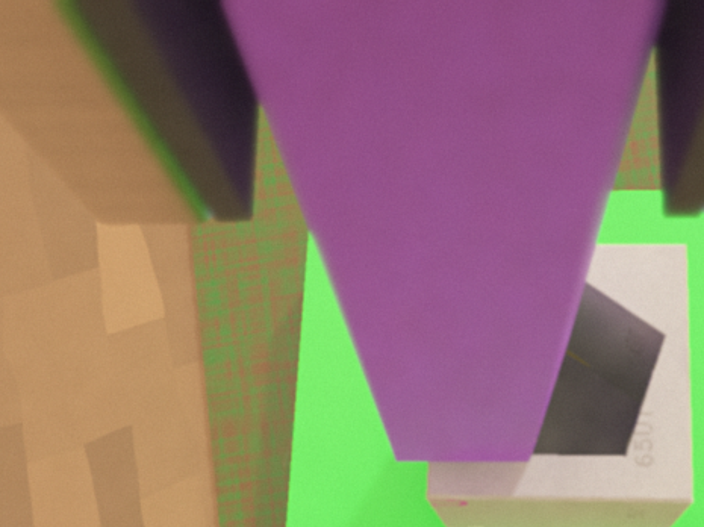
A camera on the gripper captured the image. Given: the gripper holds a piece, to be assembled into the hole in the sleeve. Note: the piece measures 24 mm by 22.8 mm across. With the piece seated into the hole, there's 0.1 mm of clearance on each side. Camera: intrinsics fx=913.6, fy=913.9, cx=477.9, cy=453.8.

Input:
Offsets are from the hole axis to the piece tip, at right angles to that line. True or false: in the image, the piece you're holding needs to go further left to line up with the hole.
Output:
False
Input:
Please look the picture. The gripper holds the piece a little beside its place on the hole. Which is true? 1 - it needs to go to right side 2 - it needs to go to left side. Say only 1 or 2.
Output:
1
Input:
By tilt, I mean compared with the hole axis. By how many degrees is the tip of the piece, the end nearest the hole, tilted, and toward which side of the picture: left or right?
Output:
4° to the left
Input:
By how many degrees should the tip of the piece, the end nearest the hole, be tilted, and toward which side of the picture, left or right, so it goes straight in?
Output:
4° to the right
